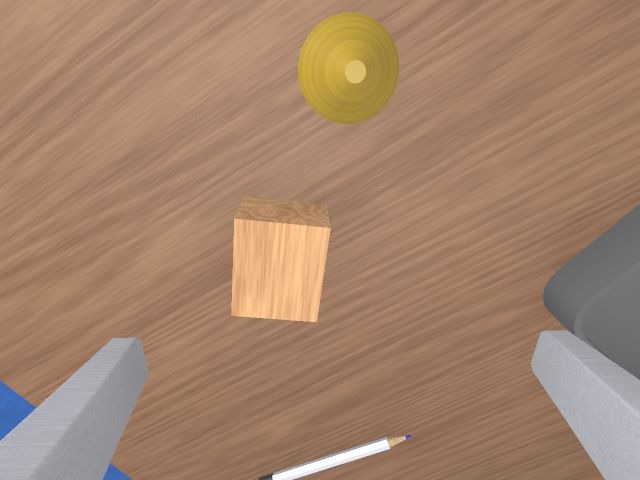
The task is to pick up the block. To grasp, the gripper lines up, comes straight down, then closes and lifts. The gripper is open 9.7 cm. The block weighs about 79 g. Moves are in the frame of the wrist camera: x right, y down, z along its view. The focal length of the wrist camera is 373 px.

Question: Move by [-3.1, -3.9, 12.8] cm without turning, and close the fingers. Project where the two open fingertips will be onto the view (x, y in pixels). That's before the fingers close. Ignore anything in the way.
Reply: [194, 221] and [359, 220]

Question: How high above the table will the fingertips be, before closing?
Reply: 2.2 cm

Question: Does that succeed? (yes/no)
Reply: yes
